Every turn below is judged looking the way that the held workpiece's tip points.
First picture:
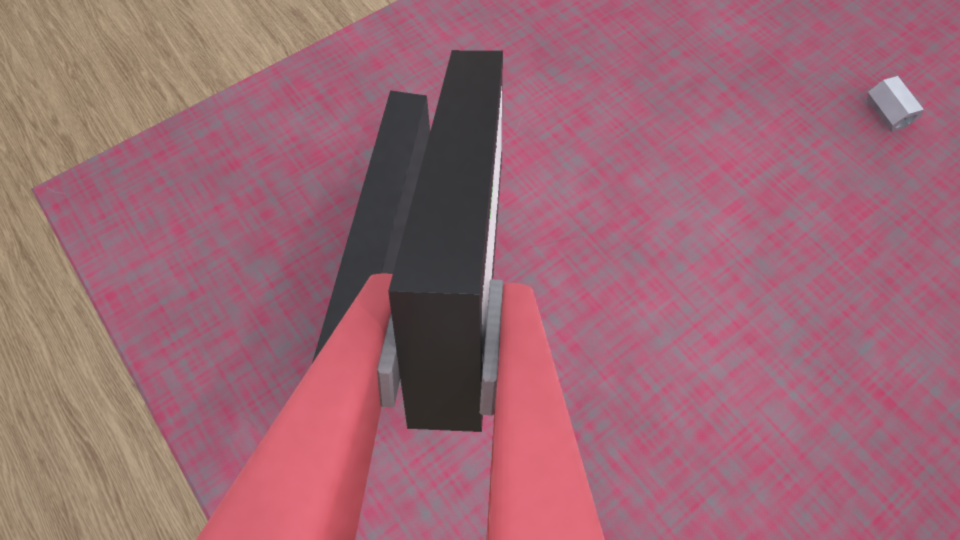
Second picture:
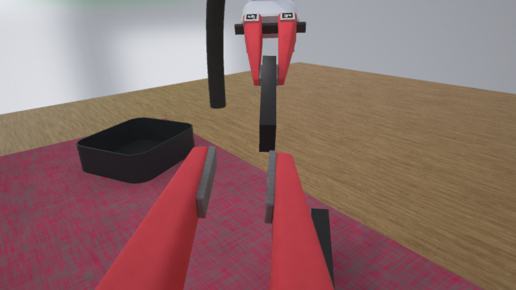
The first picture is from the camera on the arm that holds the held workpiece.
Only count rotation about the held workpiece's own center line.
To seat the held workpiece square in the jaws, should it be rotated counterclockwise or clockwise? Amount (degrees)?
Clockwise, 3°
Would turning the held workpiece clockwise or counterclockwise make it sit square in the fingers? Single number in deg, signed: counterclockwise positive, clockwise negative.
-3
